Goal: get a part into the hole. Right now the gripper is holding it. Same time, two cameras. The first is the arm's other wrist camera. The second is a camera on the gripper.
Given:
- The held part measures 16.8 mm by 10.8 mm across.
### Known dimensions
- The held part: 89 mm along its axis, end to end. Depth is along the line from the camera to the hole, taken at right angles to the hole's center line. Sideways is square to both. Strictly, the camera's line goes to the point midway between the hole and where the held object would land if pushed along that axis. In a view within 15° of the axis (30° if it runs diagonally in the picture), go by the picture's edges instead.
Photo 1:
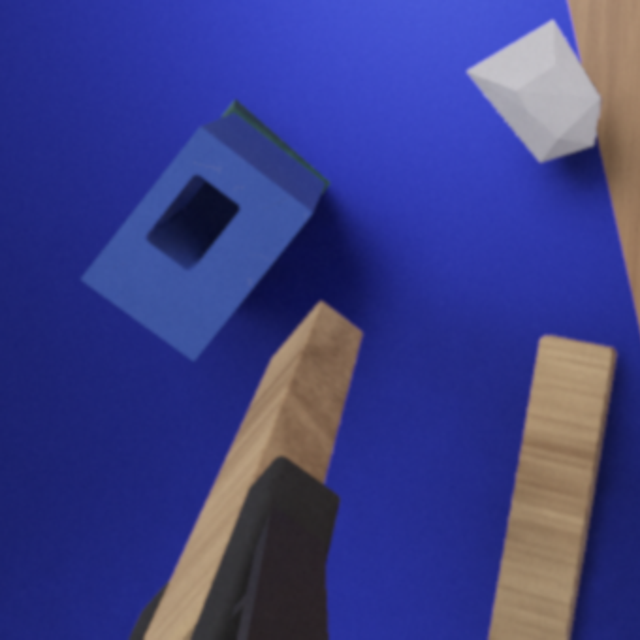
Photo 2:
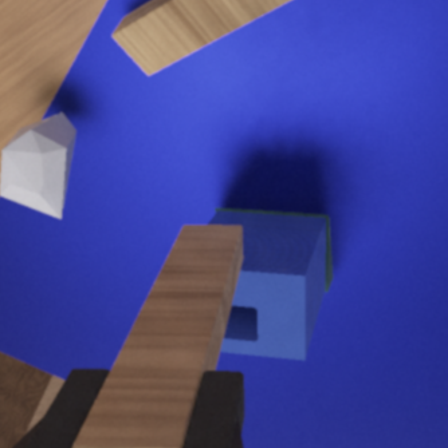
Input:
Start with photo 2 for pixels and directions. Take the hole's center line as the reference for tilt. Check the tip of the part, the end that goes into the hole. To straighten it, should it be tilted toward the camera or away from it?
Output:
Toward the camera
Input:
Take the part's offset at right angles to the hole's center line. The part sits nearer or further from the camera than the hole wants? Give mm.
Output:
Nearer, 31 mm.
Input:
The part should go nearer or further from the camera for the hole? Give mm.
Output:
Further, 31 mm.
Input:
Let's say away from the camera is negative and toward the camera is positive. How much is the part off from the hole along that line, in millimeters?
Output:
+31 mm
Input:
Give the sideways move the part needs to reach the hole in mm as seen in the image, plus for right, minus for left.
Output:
+17 mm
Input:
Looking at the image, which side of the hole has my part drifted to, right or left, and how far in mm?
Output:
Left, 17 mm
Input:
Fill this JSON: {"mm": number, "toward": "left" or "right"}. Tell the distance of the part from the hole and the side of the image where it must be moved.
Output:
{"mm": 17, "toward": "right"}
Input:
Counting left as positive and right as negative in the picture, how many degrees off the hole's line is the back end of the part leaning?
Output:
-7°
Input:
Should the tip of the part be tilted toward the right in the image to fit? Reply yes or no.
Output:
yes
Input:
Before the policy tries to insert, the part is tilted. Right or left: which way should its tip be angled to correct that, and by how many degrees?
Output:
Right, 7 degrees
